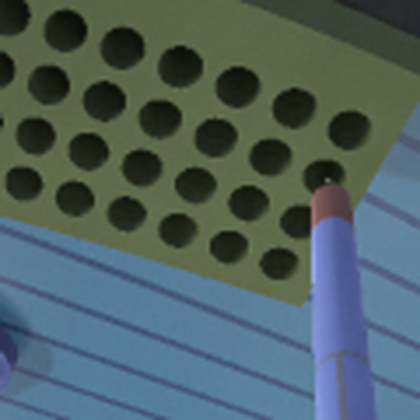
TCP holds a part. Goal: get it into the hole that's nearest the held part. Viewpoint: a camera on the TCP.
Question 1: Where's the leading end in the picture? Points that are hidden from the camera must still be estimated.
(330, 181)
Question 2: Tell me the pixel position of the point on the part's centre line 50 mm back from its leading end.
(337, 300)
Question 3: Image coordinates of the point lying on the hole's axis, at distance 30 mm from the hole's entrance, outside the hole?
(322, 249)
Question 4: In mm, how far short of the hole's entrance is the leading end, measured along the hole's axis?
6.1 mm
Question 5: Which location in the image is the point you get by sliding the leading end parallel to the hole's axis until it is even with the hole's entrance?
(330, 168)
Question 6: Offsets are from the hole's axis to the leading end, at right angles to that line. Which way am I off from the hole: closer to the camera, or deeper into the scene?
Closer to the camera.
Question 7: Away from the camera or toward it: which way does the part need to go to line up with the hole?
away
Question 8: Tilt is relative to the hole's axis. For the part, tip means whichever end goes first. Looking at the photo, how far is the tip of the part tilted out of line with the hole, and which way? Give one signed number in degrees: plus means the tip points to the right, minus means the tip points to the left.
-2°
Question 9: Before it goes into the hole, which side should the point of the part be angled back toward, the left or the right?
It should be angled back toward the right.
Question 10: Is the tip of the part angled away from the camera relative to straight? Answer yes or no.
yes
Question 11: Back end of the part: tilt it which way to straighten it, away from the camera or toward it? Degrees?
Away from the camera, 5°
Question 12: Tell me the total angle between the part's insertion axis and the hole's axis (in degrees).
5°
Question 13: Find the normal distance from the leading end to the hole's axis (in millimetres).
2.6 mm
